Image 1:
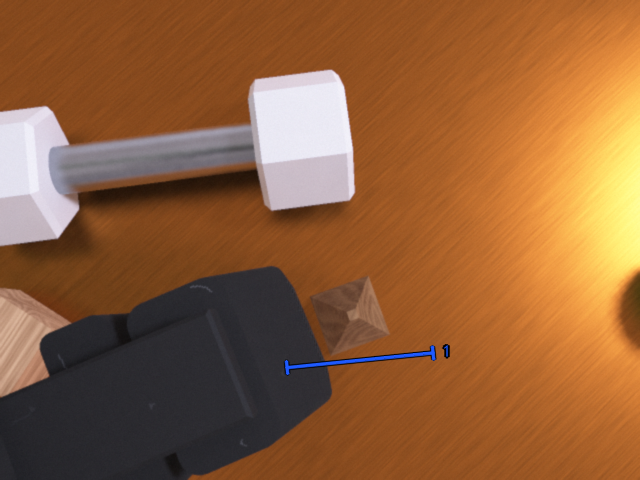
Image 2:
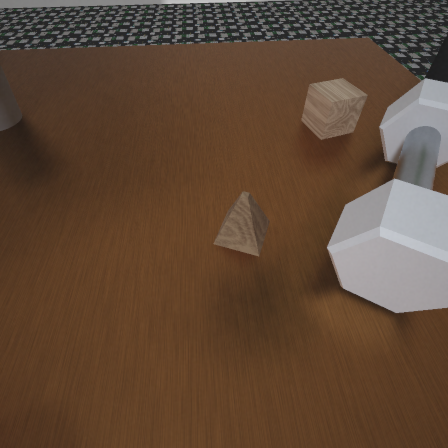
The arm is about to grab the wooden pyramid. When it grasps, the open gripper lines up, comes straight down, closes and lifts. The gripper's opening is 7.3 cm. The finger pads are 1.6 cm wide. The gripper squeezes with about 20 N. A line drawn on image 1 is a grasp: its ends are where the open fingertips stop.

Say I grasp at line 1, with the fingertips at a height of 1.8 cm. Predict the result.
The fingers miss it, and close on air.
